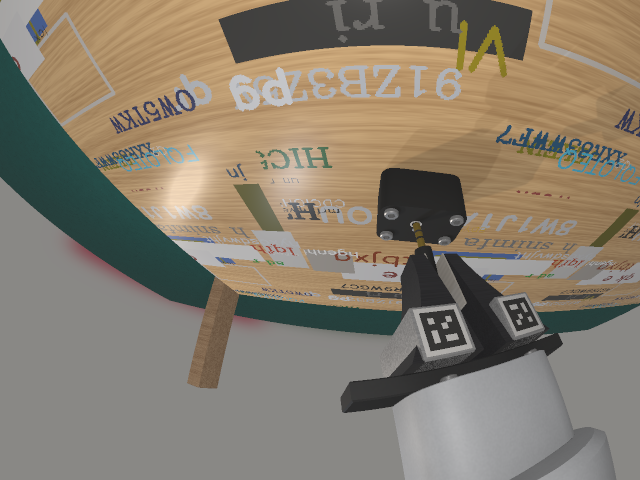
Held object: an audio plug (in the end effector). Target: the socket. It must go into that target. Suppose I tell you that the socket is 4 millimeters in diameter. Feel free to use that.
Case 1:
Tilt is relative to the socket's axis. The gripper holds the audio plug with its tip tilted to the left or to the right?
The tip is tilted to the left.
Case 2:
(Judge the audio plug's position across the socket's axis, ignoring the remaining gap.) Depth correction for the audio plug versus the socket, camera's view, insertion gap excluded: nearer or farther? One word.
farther
